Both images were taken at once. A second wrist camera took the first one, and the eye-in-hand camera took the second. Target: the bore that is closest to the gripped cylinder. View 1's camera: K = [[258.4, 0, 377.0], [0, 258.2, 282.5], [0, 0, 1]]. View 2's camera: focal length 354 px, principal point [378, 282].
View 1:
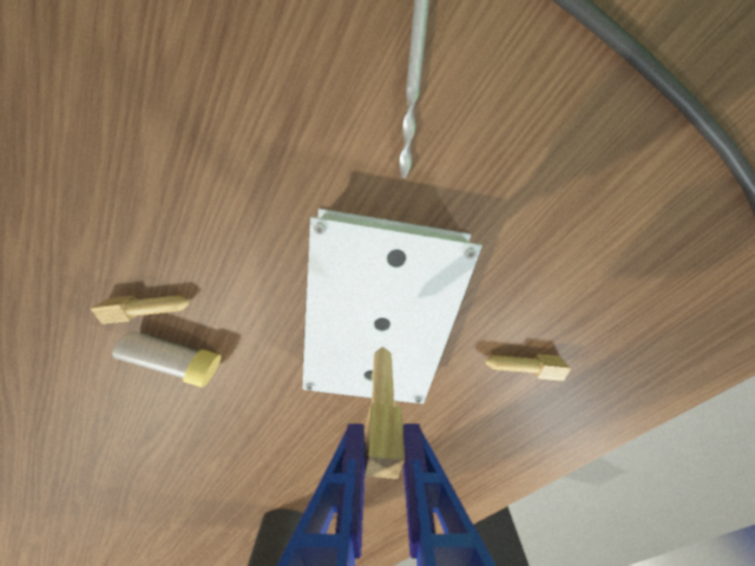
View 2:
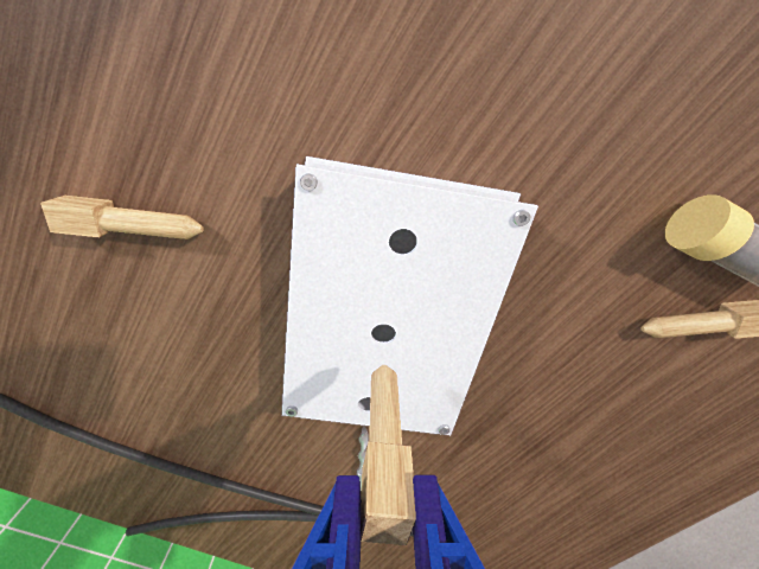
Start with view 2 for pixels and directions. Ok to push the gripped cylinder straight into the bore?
Yes. It's lined up and straight, so slide it straight in.
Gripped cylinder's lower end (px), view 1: [382, 347]
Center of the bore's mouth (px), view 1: [382, 324]
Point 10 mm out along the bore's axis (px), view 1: [382, 334]
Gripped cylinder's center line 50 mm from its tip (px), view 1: [383, 428]
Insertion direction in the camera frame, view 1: [0.01, -0.46, 0.89]
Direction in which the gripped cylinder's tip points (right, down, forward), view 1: [0.01, -0.46, 0.89]
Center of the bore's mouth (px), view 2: [383, 334]
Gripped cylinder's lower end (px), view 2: [384, 366]
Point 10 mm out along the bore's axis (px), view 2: [383, 347]
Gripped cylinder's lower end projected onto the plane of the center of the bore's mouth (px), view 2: [383, 334]
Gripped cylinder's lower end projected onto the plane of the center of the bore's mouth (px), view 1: [382, 324]
